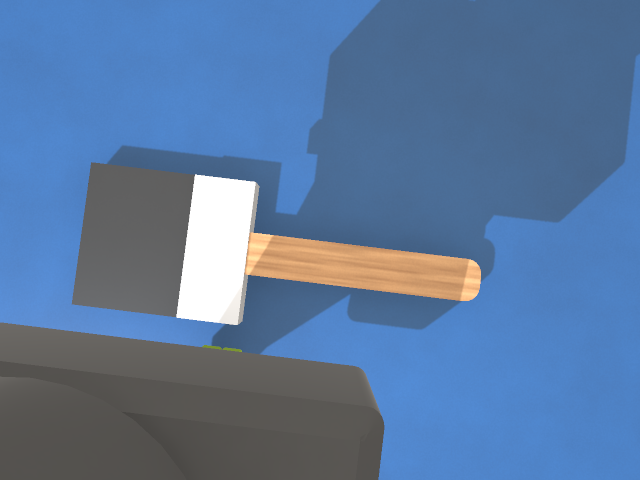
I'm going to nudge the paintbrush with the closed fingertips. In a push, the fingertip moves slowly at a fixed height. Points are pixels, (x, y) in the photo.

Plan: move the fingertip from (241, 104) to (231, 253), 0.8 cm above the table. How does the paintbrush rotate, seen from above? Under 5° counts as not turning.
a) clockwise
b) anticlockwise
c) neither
c
